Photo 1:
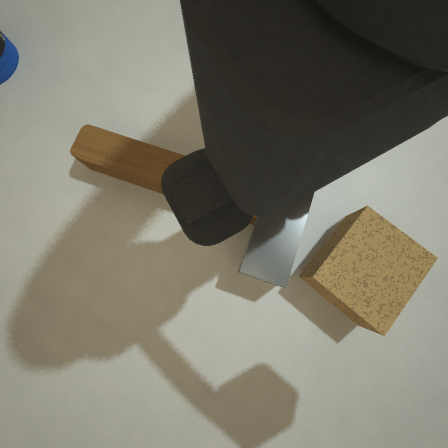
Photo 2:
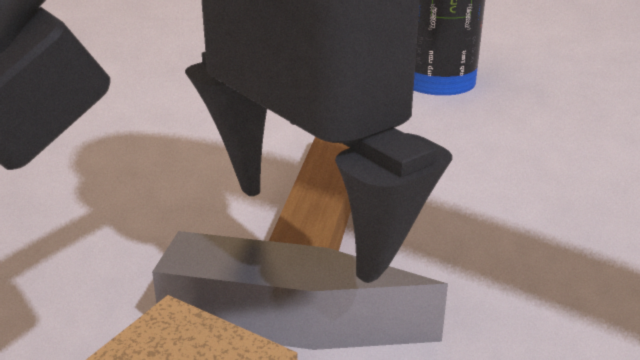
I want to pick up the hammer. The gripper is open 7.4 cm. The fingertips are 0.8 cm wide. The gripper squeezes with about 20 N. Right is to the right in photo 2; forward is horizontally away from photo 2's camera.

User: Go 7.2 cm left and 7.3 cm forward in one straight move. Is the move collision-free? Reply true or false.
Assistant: true
